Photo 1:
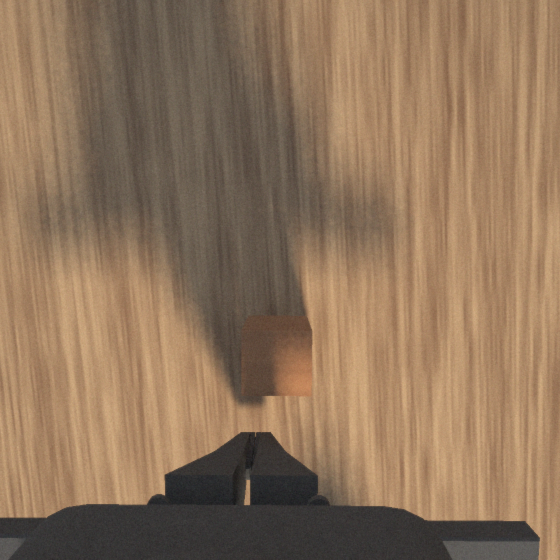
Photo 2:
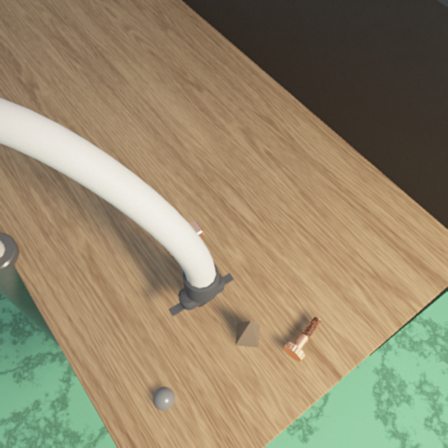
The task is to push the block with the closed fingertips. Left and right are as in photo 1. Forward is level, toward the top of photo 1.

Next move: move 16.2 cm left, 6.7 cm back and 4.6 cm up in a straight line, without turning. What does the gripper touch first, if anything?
Nothing
